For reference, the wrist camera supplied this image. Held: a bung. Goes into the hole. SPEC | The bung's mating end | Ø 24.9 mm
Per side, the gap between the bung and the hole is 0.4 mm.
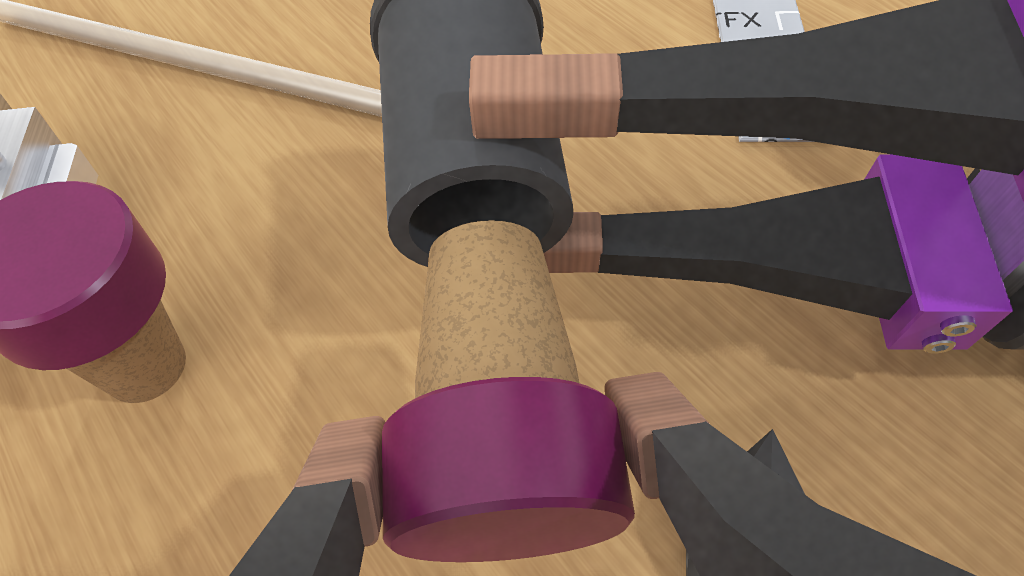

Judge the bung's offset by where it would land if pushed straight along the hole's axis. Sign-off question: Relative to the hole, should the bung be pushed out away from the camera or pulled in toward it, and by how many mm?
Out away from the camera, 2.5 mm
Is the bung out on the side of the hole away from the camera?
No
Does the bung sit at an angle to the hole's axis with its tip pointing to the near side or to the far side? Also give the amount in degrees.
0°
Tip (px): [485, 252]
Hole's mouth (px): [481, 224]
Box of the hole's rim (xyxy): [408, 179, 553, 263]
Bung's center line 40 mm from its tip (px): [506, 488]
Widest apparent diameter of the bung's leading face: 112 px
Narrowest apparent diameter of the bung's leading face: 60 px
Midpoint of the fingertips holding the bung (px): [498, 425]
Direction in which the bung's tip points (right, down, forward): [-0.09, -0.87, 0.49]
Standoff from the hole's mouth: 7.5 mm
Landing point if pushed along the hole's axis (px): [480, 216]
